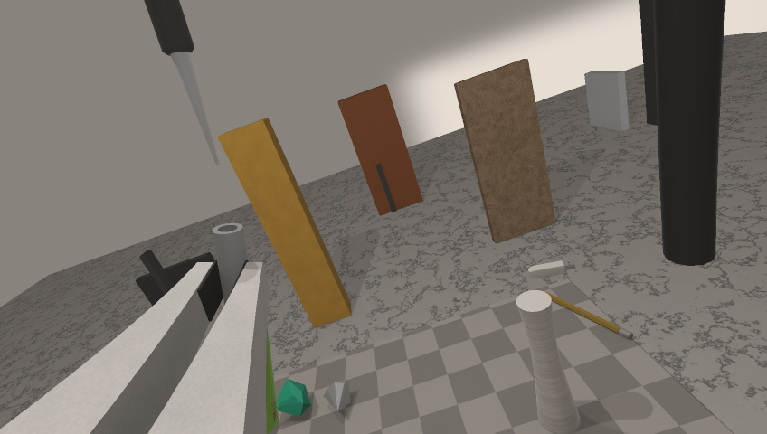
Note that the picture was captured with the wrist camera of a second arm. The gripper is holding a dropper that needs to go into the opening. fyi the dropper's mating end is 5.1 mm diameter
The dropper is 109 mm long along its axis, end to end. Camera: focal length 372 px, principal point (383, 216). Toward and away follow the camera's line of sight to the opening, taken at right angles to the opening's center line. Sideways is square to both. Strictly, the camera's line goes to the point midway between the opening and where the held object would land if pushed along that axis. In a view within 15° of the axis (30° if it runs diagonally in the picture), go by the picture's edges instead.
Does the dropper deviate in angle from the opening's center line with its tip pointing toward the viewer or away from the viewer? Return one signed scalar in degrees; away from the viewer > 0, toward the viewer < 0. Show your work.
If it were straight, the dropper would be seen about 78° from end-on
It's seen about 85° from end-on
Its back end leans 85 - 78 = 7° away from the viewer, so its tip points toward the viewer
Final answer: -7

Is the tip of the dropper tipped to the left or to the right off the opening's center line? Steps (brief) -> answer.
Tip at (217, 164)
30 mm back along its center line: (182, 62)
If it were straight, that would be at (201, 59)
The difference has a component of 19.3 px to the left
At about 3.93 px/mm, that's 19.3 / 3.93 = 4.9 mm
Its back end leans asin(4.9 / 30) = 9° that way, so its tip points to the right
Final answer: right
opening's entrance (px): (227, 228)
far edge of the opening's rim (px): (227, 225)
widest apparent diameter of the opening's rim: 20 px
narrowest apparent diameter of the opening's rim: 7 px
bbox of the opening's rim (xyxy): [217, 224, 237, 232]
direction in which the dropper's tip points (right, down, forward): [0.19, 0.93, 0.32]
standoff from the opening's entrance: 21.8 mm
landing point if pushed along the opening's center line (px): (227, 229)
